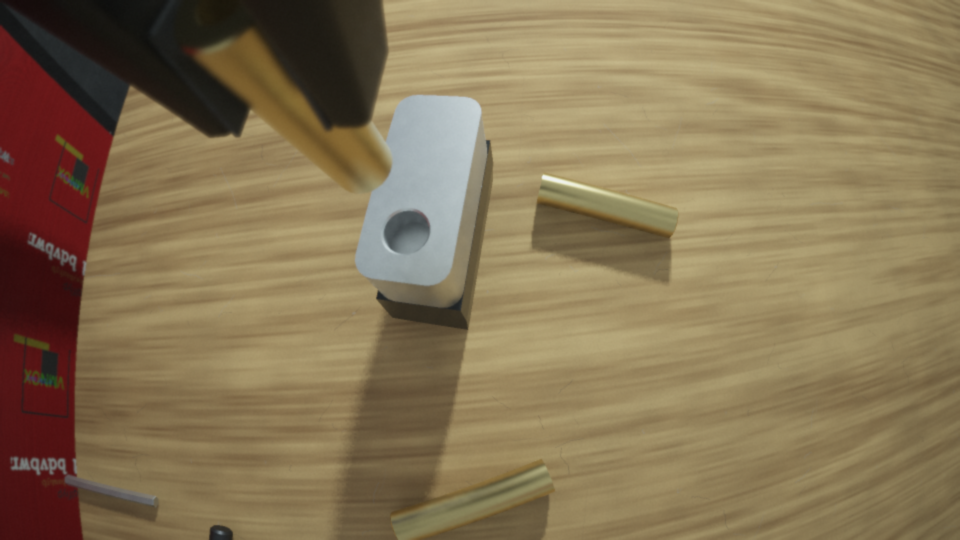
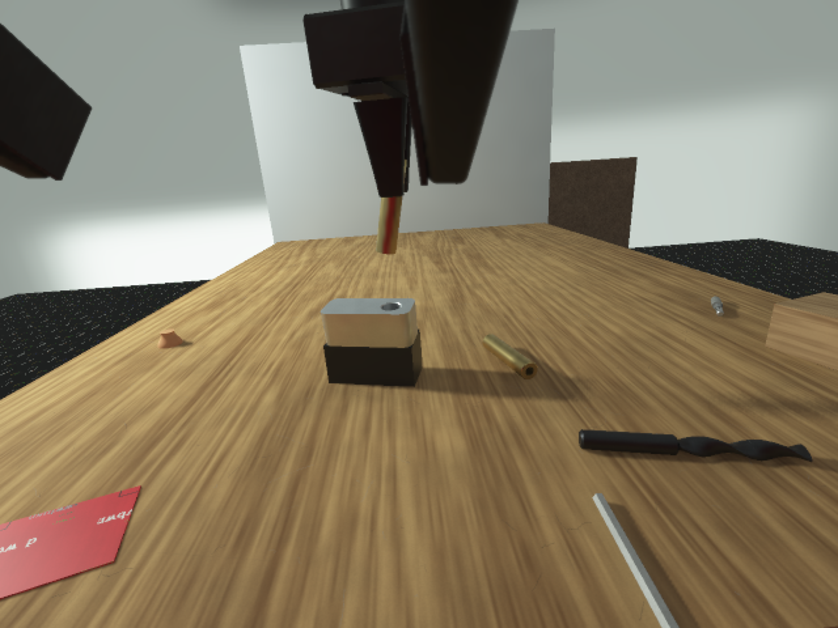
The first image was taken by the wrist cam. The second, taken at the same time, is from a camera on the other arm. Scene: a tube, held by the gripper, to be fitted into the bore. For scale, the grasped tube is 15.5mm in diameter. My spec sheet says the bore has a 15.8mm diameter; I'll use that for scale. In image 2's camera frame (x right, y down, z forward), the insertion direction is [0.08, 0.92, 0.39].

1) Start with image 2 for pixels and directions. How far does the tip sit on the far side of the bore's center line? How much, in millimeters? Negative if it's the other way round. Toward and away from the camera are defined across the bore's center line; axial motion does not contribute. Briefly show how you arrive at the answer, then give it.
Image 2: tip at (385, 251), bore at (391, 306)
Image 1: tip at (362, 163), bore at (405, 231)
Let g be the gap along the axis, d the offset away from image 2's camera, and s the offset to the right in image 2
s ≈ 1.0 mm
In image 2 it looks 41.8 mm out along the axis: 0.92 g + 0.38 d = 41.8
In image 1 it looks -0.6 mm across the axis (right is positive): 0.92 d - 0.4 s = -0.6
Solving: g = 45.5 mm, d = -0.2 mm
=> -0.2
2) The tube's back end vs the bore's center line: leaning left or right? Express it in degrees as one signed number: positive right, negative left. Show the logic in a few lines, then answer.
Tip at (385, 251)
30 mm back along its center line: (390, 211)
If it were straight, that would be at (381, 211)
The difference has a component of 8.8 px right
At about 1.37 px/mm, that's 8.8 / 1.37 = 6.4 mm
Its back end leans asin(6.4 / 30) = 12° that way, so its tip points left
=> +12
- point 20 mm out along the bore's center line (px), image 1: (389, 204)
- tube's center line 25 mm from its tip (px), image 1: (327, 124)
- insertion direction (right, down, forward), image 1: [0.09, 0.32, 0.94]
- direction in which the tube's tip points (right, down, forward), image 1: [0.05, 0.11, 0.99]
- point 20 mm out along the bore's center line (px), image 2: (388, 282)
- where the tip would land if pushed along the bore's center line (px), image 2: (392, 306)
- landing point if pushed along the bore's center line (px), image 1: (405, 233)
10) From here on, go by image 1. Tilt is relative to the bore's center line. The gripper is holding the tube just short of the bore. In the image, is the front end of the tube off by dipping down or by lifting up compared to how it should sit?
up
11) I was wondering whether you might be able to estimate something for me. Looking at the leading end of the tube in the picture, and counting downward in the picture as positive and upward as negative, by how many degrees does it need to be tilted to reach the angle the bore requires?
+12°
